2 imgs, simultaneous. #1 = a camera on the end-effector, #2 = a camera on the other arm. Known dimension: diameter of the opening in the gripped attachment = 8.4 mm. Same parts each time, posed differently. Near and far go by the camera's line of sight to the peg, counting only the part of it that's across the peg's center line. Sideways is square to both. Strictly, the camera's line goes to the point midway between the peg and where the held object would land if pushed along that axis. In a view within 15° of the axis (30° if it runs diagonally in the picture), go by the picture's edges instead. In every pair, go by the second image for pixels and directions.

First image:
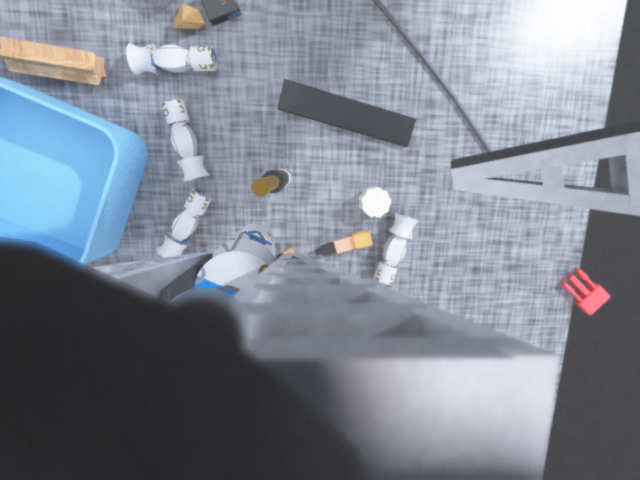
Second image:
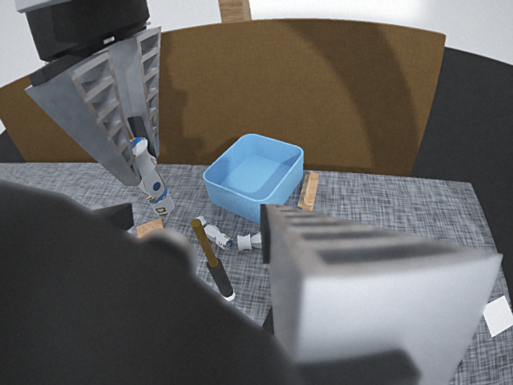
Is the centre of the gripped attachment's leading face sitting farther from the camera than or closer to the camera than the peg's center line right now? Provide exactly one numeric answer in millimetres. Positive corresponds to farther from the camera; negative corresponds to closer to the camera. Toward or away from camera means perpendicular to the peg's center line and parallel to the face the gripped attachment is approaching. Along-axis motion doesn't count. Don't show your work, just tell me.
15
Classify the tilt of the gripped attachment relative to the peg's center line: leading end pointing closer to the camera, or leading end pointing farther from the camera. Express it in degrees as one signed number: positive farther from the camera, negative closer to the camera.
3
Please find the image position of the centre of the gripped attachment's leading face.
(164, 207)
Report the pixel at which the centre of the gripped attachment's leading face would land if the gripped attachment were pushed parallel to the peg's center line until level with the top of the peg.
(170, 218)
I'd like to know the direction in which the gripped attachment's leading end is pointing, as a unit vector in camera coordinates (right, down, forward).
[0.12, 0.64, 0.76]

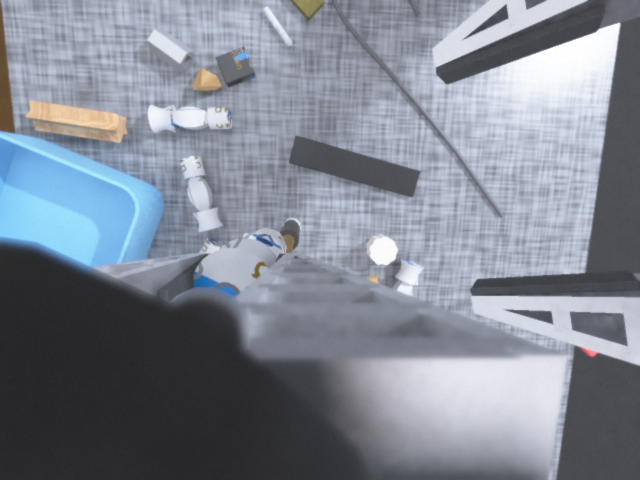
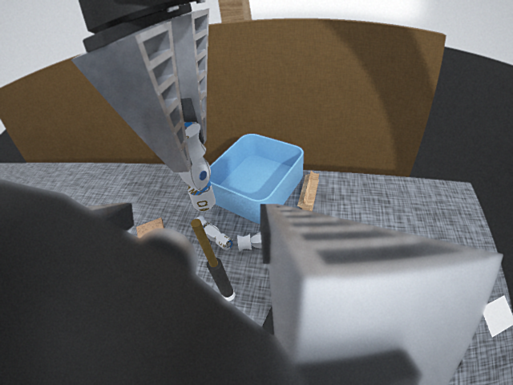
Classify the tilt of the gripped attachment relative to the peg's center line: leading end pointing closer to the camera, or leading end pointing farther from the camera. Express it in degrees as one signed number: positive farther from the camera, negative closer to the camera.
-2
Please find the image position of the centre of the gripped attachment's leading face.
(204, 203)
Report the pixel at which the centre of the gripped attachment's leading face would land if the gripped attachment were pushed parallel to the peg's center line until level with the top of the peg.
(210, 218)
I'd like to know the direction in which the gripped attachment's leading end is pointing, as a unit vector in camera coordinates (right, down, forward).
[0.10, 0.72, 0.68]

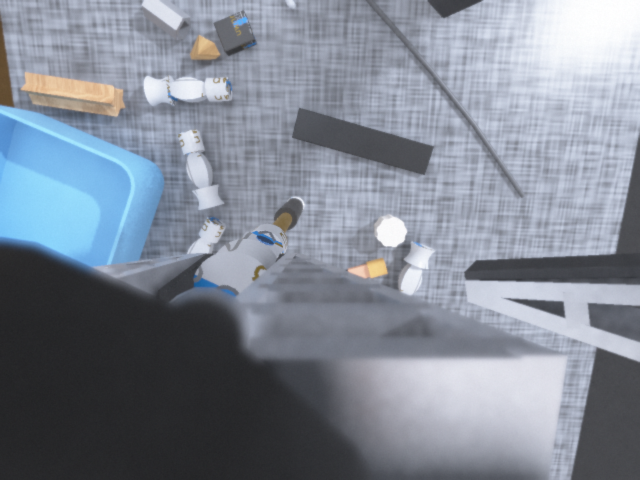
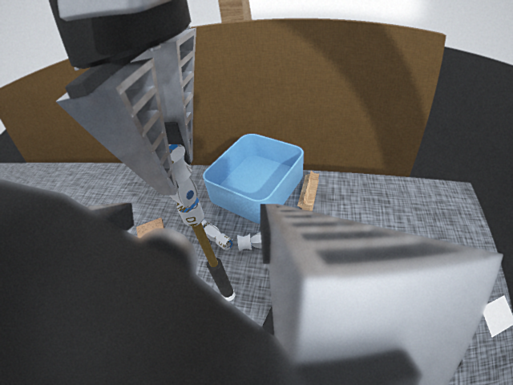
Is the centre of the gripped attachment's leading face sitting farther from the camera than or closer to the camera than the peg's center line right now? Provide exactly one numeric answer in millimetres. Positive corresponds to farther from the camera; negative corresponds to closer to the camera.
0
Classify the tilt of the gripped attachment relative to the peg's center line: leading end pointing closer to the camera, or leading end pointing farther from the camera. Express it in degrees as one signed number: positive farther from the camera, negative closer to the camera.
0
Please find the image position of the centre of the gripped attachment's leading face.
(193, 217)
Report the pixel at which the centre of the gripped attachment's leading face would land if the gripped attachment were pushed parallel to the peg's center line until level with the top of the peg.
(195, 222)
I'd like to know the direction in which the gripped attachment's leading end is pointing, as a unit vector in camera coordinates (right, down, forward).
[0.11, 0.69, 0.71]
